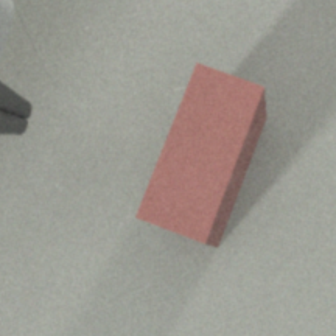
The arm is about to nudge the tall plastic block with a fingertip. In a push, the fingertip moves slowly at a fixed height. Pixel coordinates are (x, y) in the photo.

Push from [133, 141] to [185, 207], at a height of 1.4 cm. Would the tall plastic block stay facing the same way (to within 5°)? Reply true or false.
false
